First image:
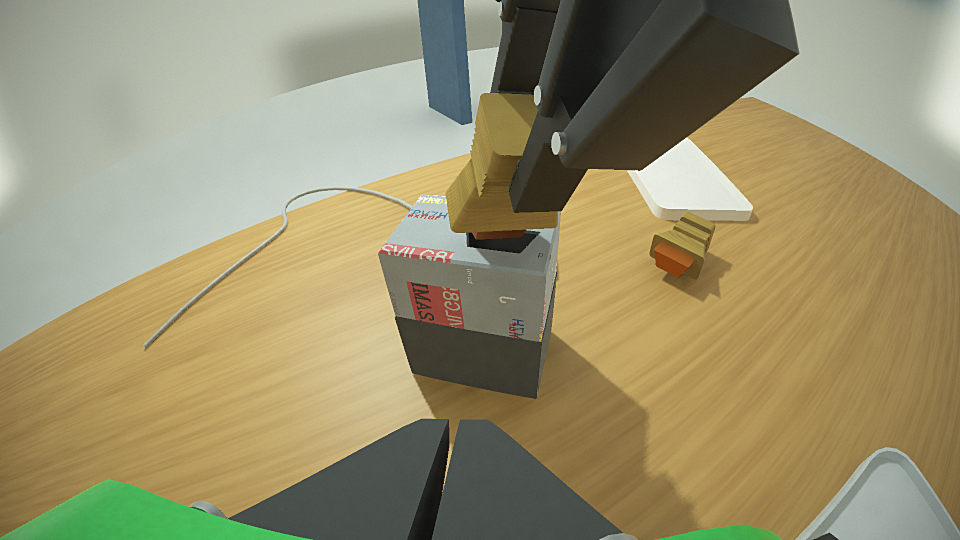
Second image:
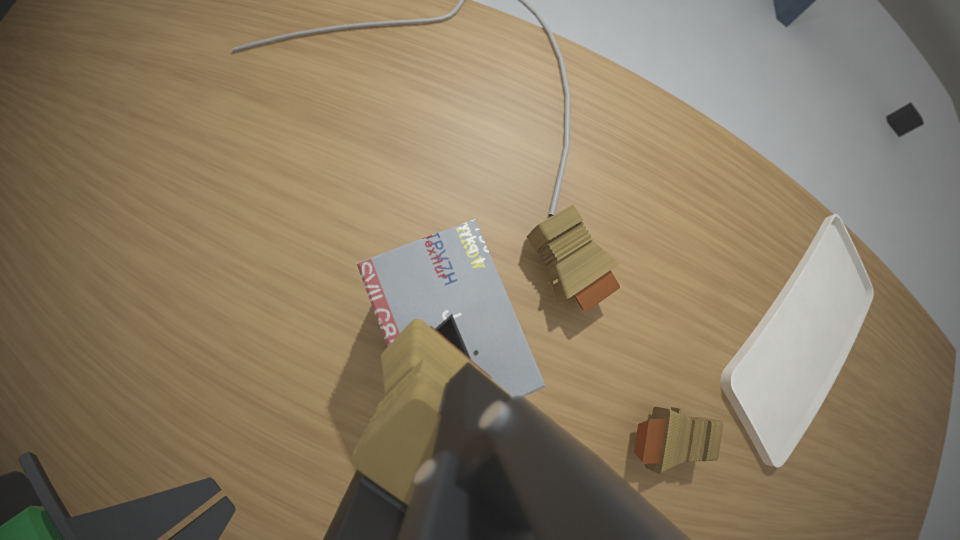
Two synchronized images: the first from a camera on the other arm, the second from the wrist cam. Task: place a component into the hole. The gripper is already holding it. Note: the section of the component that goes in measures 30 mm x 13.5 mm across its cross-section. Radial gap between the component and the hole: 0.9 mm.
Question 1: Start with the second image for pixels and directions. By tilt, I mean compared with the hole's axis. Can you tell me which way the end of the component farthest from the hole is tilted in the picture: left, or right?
Left
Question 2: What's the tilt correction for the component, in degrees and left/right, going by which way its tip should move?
10° left
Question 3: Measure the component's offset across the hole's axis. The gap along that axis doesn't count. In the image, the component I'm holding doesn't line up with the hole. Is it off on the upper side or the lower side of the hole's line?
upper
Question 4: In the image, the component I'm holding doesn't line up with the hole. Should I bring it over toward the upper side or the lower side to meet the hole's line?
lower
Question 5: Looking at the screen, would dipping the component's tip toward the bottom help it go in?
Yes
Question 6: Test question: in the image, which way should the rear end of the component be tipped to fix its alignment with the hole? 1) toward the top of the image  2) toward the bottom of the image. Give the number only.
1
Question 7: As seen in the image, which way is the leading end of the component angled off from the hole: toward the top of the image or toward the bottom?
top
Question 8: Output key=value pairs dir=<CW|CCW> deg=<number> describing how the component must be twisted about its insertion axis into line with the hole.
dir=CW deg=26
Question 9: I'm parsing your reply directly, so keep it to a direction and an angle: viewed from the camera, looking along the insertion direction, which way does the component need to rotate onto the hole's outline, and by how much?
clockwise 26°
